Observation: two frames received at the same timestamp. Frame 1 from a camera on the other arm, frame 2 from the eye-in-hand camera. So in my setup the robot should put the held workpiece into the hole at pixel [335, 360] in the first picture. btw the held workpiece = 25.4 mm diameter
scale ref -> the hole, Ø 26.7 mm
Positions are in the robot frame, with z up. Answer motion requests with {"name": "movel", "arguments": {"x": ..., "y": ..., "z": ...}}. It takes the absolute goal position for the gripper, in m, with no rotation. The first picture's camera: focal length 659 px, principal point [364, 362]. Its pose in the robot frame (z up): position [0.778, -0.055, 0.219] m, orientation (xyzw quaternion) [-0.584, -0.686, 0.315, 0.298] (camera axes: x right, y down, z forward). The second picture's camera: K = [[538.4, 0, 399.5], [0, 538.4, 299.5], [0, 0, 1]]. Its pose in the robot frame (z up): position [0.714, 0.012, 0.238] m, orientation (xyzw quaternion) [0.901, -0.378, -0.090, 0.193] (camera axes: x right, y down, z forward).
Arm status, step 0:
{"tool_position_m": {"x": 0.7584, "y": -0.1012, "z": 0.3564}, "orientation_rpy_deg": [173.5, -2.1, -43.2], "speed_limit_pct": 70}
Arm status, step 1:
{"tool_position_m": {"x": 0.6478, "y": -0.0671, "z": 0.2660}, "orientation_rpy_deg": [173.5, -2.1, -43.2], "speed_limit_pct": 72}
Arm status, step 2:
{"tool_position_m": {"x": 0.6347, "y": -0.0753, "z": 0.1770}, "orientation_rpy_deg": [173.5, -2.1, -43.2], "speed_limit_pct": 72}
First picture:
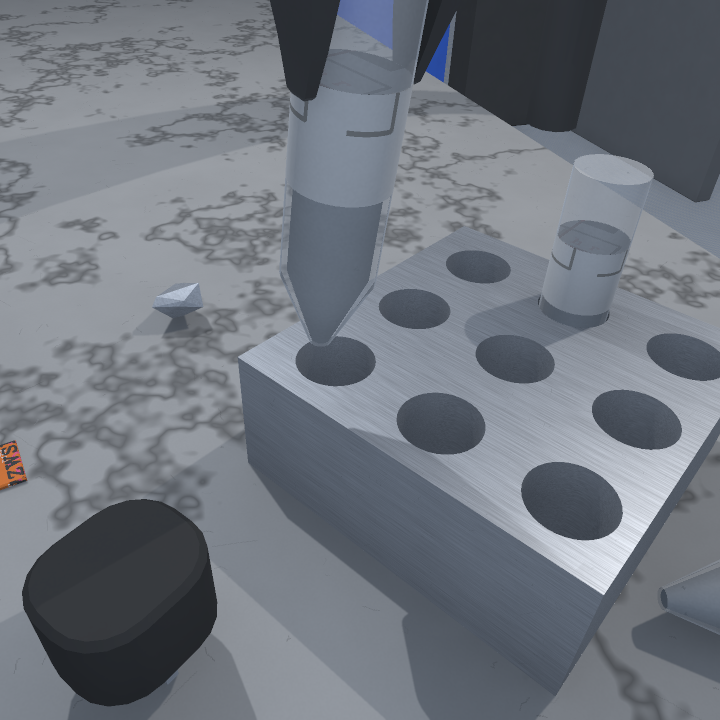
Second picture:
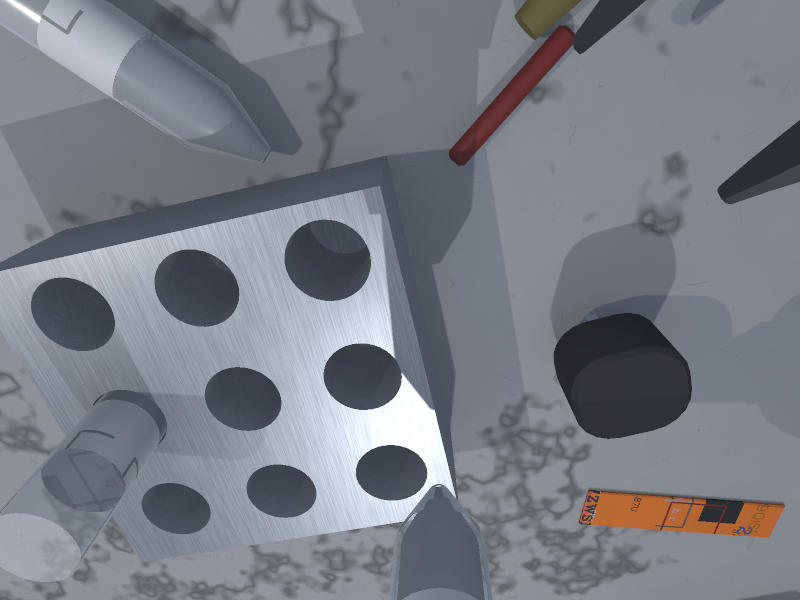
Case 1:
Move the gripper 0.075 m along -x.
{"name": "movel", "arguments": {"x": 0.5597, "y": -0.0753, "z": 0.1770}}
